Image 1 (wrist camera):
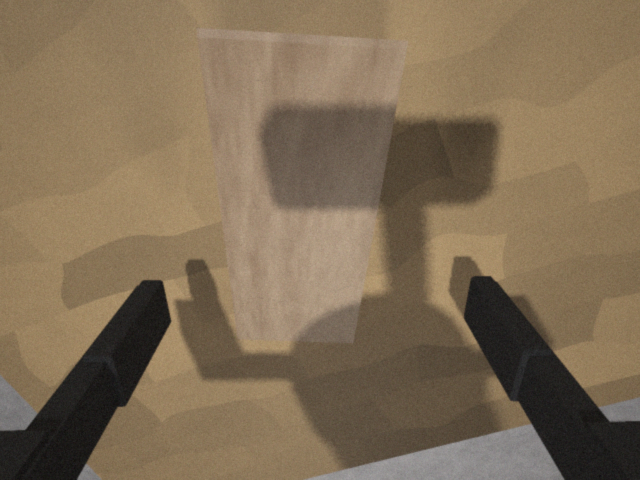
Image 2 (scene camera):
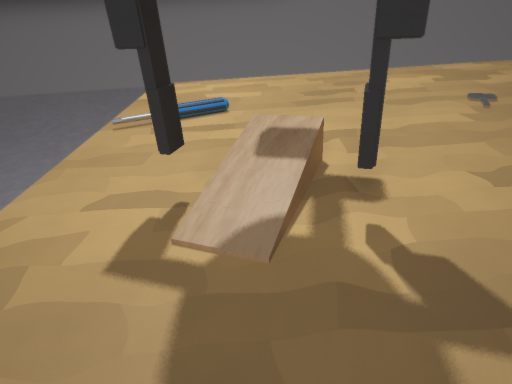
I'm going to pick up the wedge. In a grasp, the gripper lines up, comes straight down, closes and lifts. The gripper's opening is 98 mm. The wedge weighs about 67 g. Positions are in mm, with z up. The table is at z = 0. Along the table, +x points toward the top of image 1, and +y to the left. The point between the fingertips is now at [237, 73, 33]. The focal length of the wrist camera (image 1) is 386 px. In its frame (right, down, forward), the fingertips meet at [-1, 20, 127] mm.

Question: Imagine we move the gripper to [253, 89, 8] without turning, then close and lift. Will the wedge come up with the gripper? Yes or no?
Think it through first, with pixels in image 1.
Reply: Open fingertips: [140, 228] and [406, 225]
Their height above the table: 8 mm
Way in: clear.
The fingers overlap it by 11 mm from their tips.
Width at the pads: 53 mm
Once gripped, the pads press on it about 5° from head-on.
Weight: about 67 g
Center of mass: [300, 180], 18 mm horizontally from the middle of where it's gripped
The pads can hold that.
Answer: Yes

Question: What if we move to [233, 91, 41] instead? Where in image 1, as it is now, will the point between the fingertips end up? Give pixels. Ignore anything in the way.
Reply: [258, 325]

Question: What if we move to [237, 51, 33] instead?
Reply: [383, 299]
